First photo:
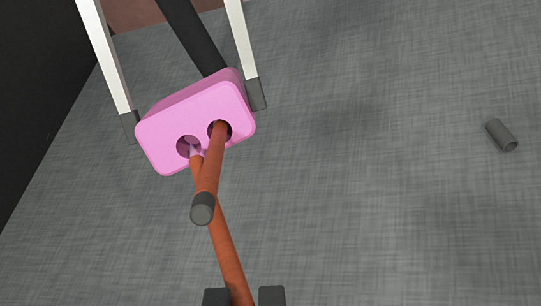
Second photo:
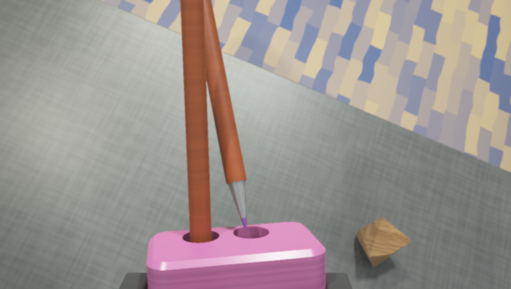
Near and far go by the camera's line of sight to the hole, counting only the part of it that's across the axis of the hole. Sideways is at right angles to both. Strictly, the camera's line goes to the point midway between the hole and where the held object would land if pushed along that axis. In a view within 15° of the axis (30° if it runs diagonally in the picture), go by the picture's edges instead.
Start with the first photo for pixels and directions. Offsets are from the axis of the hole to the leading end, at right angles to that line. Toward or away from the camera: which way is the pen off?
Toward the camera
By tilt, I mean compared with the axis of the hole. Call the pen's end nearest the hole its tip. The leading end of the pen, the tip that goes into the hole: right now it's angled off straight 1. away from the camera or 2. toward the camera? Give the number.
2
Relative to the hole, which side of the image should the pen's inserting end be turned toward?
Right
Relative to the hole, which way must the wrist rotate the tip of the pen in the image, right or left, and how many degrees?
Right, 19 degrees
